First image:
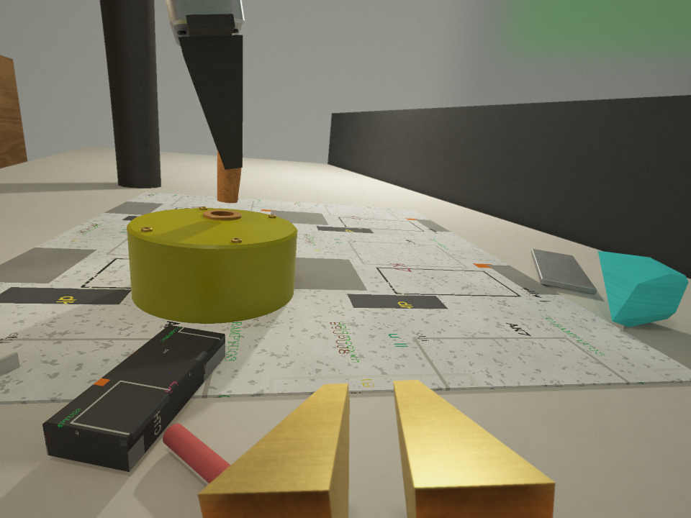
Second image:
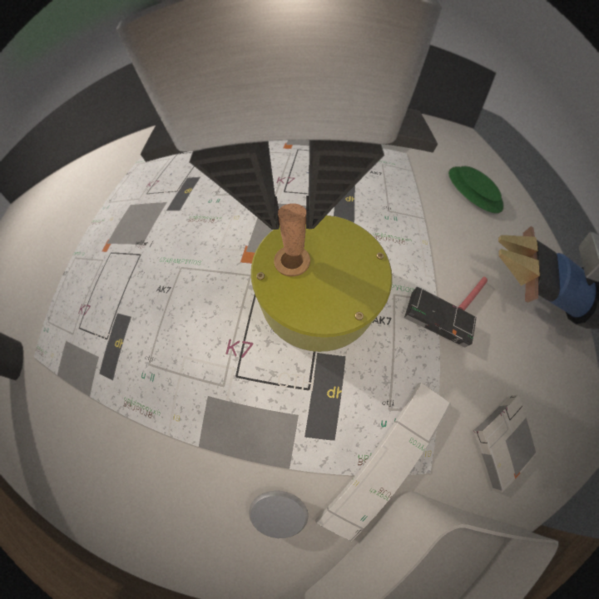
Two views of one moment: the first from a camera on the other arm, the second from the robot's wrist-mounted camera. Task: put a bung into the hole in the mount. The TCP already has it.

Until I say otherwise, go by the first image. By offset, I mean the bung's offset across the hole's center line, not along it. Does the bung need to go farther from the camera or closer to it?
Farther from the camera, by 1.7 mm.
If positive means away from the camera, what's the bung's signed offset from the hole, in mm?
-1.7 mm
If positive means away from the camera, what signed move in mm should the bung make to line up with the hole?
+1.7 mm
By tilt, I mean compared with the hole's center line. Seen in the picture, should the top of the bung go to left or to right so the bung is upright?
left
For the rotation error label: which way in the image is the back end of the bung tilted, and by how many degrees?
Right, 2.9°
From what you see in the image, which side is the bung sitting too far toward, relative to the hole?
The right
